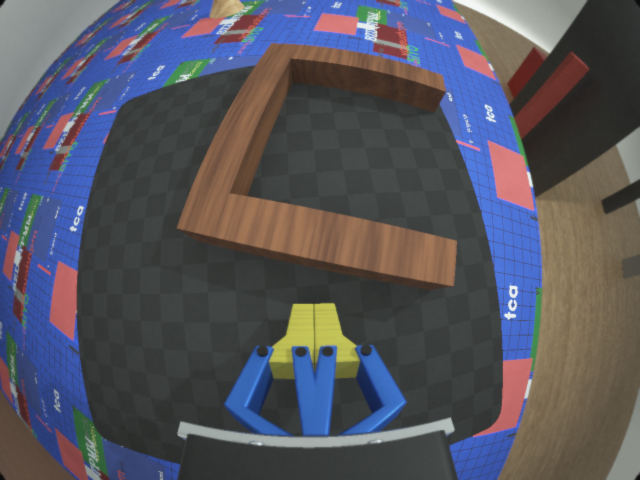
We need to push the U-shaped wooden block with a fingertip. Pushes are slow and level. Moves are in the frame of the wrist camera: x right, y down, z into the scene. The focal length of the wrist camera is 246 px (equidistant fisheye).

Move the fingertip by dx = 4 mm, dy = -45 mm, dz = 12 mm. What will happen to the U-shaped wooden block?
It slides along with almost no turn.
